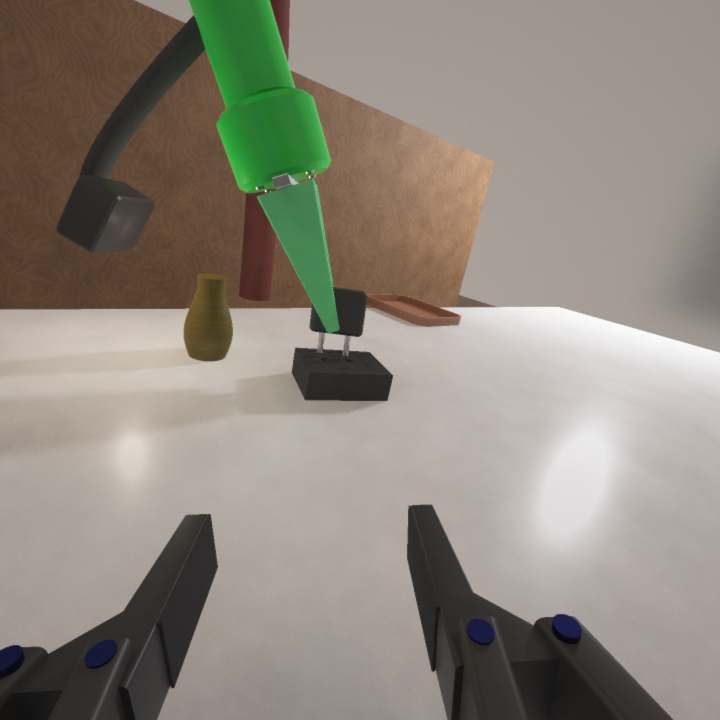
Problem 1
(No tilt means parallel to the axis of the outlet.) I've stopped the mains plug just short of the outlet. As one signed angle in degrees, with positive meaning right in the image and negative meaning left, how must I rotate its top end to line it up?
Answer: 2°
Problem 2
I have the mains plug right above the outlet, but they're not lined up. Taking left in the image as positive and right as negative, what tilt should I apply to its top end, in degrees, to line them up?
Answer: -2°
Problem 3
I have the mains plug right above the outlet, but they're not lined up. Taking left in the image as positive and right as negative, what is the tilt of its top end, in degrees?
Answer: 2°
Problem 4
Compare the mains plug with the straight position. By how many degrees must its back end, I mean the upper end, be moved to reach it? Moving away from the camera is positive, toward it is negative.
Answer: -6°
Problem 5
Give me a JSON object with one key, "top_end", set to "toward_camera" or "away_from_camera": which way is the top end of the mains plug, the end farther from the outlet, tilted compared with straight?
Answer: {"top_end": "away_from_camera"}
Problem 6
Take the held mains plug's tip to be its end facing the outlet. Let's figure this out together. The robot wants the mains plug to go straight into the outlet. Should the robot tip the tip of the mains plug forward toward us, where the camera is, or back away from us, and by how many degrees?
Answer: Back away from us, 6 degrees.
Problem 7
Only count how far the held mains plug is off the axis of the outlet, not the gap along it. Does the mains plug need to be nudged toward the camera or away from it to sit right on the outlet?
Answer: Toward it
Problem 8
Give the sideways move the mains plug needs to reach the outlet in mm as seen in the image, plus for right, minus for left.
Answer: +4.3 mm
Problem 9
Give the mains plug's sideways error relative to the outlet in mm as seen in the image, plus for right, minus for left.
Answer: -4.3 mm
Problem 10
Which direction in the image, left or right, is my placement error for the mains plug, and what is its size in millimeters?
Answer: Left, 4.3 mm
